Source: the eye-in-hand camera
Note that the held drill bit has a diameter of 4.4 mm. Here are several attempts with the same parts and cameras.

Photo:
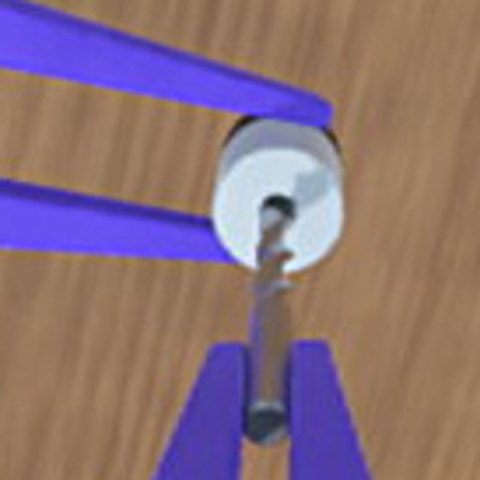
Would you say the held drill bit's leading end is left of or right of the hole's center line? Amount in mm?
0 mm
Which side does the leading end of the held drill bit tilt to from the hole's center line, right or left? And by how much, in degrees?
0.1° left
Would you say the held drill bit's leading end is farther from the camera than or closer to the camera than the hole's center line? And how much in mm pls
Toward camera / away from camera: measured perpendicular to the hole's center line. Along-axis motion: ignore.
0 mm
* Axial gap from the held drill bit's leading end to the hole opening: 2 mm

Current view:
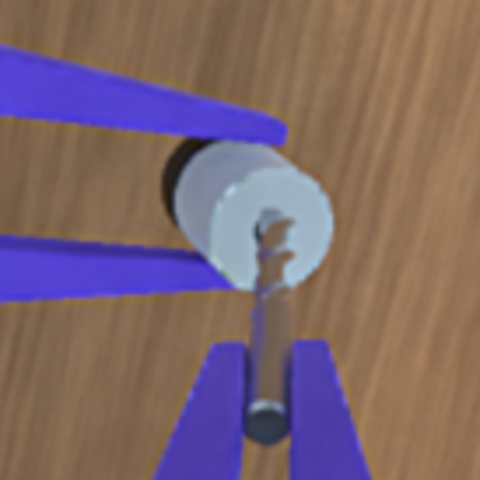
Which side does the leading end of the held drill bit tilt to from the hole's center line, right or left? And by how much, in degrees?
20.5° right
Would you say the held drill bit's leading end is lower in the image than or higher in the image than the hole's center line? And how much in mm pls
2 mm higher
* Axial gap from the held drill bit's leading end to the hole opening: 2 mm

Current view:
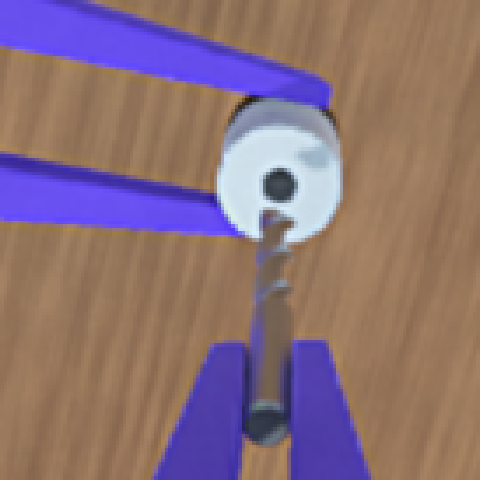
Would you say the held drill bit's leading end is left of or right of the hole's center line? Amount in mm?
0 mm
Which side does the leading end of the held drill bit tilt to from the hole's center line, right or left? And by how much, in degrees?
0.0°
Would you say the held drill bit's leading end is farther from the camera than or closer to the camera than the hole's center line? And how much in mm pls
0 mm
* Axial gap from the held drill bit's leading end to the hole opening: 13 mm

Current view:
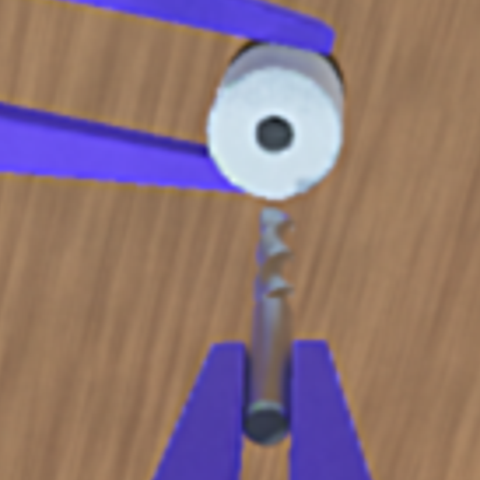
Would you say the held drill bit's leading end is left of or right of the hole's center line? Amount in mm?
2 mm right
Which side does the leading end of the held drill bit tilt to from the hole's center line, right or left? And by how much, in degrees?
2.1° left
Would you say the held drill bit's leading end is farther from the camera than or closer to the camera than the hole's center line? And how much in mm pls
10 mm farther
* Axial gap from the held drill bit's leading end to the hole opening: 1 mm

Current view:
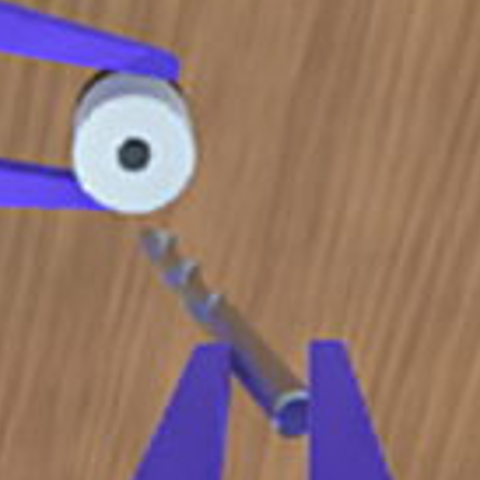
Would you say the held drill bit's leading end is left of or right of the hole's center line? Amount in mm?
2 mm right
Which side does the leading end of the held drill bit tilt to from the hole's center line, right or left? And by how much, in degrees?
10.7° left
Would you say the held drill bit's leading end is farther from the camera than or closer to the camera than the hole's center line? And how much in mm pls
5 mm farther
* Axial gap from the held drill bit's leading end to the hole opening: 22 mm

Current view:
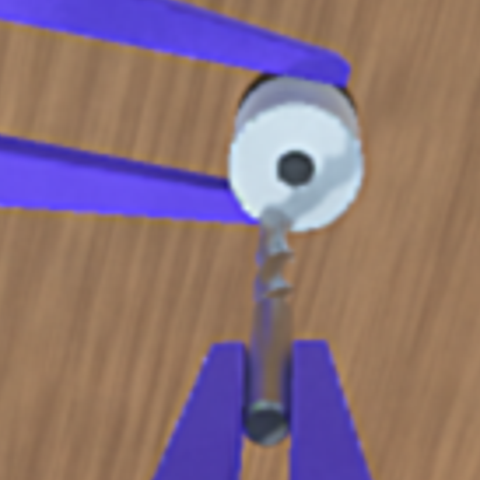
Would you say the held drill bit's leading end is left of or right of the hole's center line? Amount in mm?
2 mm left
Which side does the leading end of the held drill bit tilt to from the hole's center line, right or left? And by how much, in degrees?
0.0°
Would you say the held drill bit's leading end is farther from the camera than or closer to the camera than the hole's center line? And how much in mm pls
6 mm farther
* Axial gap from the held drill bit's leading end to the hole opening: 1 mm

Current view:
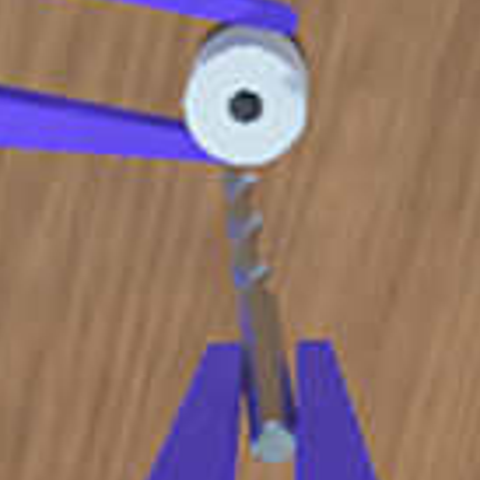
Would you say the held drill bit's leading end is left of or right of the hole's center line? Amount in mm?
1 mm right
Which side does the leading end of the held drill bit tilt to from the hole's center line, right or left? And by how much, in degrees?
6.3° left
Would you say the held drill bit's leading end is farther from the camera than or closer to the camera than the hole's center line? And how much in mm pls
3 mm farther
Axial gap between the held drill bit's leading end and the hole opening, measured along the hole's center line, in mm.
Can't tell exactly when looking along the axis: roughly 7 to 29 mm. A look from the side would help.
